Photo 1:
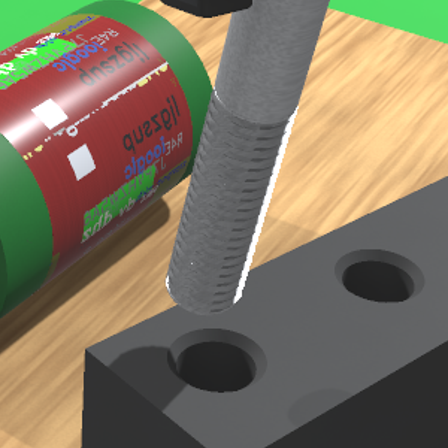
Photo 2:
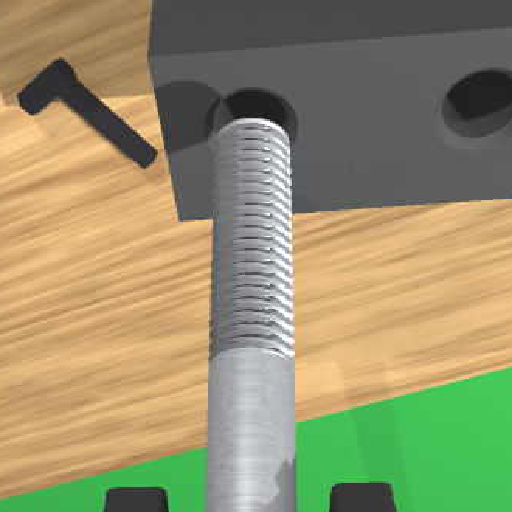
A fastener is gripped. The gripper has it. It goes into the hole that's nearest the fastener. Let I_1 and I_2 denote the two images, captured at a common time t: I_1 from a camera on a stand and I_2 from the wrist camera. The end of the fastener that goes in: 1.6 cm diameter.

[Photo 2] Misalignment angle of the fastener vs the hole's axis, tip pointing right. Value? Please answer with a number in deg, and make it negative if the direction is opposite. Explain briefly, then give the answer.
Tip at (252, 142)
50 mm back along its center line: (251, 360)
If it were straight, that would be at (256, 327)
The difference has a component of 5.4 px left
At about 5.66 px/mm, that's 5.4 / 5.66 = 1.0 mm
Its back end leans asin(1.0 / 50) = 1° that way, so its tip points right
Answer: 1

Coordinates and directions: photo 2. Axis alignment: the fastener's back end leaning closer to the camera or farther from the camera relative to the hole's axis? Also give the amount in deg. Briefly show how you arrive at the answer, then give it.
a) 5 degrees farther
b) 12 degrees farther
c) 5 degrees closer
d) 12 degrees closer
Tip at (252, 142)
50 mm back along its center line: (251, 360)
If it were straight, that would be at (256, 327)
The difference has a component of 37.0 px farther from the camera
At about 3.65 px/mm, that's 37.0 / 3.65 = 10.1 mm
Its back end leans asin(10.1 / 50) = 12° that way, so its tip points closer to the camera
Answer: b

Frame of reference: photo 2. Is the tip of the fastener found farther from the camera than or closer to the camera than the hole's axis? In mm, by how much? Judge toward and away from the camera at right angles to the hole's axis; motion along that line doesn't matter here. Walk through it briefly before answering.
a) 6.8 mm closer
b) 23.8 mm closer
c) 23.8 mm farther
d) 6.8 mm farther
Photo 2: tip at (252, 142), hole at (250, 128)
Photo 1: tip at (202, 288), hole at (217, 359)
Let g be the gap along the axis, d the offset away from photo 2's camera, and s the offset to the right in photo 2
s ≈ 0.2 mm
In photo 2 it looks 2.7 mm out along the axis: 0.59 g + 0.81 d = 2.7
In photo 1 it looks 14.0 mm out along the axis: 0.78 g - 0.46 d + 0.43 s = 14.0
Solving: g = 13.9 mm, d = -6.8 mm
Answer: a
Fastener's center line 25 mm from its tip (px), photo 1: (226, 201)
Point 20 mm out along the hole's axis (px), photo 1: (225, 281)
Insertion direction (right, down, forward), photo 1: [-0.09, 0.82, 0.57]
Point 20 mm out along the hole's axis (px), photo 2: (252, 189)
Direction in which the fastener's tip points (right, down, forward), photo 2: [0.00, -0.92, 0.40]
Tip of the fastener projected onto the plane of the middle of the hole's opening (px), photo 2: (251, 101)
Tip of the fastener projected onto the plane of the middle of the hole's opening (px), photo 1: (197, 341)

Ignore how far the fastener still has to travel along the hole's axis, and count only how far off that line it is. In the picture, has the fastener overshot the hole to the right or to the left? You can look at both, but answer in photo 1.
It has overshot to the left.
